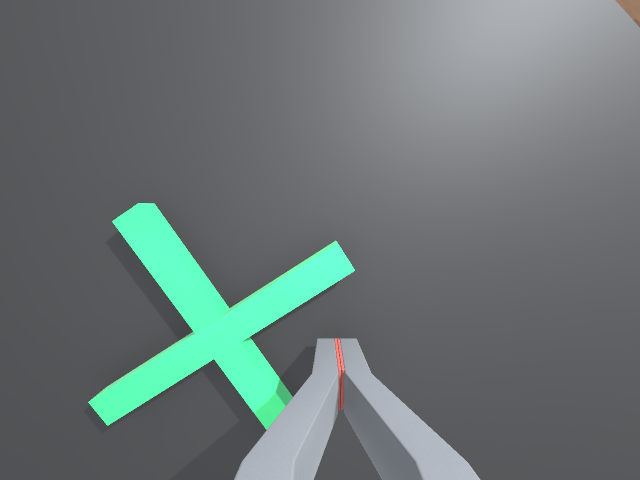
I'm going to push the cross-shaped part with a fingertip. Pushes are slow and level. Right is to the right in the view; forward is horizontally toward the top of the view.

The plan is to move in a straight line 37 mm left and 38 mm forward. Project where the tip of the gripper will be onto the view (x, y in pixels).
(265, 285)

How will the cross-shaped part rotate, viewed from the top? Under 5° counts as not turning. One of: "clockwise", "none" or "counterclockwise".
counterclockwise
